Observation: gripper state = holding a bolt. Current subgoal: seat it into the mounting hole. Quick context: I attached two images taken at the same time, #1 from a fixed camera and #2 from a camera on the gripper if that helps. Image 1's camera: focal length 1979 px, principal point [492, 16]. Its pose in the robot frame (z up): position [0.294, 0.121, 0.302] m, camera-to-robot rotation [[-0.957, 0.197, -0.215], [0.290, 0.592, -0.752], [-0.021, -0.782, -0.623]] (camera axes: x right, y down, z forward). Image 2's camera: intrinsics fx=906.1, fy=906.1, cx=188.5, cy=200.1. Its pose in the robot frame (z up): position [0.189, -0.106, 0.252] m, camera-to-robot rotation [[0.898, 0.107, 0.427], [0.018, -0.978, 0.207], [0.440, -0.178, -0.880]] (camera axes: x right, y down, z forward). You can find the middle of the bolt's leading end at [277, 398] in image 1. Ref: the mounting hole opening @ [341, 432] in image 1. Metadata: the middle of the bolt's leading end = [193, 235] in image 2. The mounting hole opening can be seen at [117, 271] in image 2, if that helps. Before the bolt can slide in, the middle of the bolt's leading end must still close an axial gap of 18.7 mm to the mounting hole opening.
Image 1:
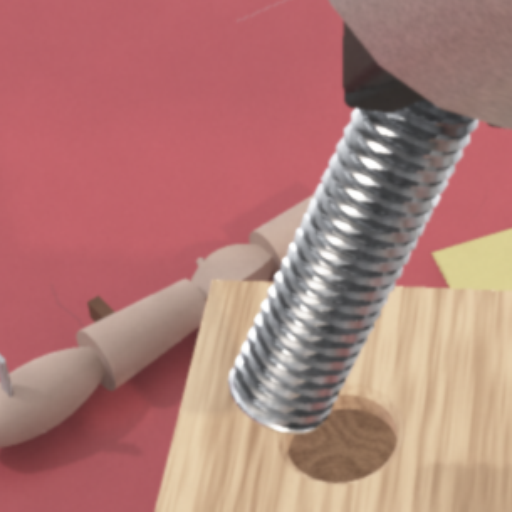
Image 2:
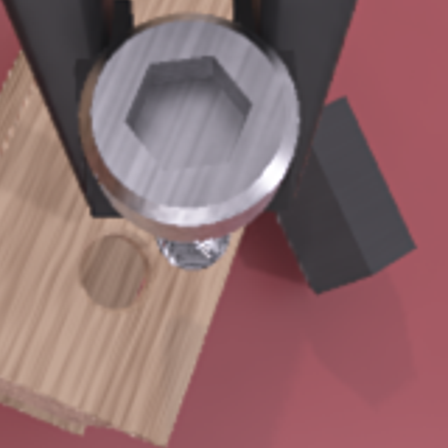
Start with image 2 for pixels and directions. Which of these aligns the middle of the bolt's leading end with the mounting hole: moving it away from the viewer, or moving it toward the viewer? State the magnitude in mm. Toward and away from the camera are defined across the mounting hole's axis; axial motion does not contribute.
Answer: toward, 11.4 mm
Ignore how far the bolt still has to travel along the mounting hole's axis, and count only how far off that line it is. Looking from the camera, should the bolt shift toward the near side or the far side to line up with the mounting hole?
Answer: Near side
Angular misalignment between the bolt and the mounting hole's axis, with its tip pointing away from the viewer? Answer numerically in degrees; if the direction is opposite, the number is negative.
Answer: 26
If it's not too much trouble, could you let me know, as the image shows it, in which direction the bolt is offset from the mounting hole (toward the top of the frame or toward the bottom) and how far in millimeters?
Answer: Toward the top of the frame, 2.6 mm
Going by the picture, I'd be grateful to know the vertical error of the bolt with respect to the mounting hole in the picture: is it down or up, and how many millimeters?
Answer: Up, 2.6 mm
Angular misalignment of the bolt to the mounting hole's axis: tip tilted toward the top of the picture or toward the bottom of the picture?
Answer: down
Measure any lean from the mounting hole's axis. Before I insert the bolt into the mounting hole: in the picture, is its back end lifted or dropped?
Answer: Lifted
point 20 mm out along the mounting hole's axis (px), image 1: [331, 344]
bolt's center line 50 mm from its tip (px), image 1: [409, 130]
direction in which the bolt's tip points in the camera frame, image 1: [-0.40, 0.80, 0.44]
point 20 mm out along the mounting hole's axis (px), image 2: [153, 260]
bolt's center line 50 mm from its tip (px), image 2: [191, 191]
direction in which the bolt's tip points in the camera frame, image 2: [0.01, 0.18, 0.98]
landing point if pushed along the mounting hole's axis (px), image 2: [157, 246]
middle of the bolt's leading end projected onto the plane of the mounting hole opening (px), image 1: [288, 479]
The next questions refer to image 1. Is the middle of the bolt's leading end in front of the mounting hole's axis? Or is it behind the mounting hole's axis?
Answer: in front
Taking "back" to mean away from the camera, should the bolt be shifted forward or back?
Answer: back
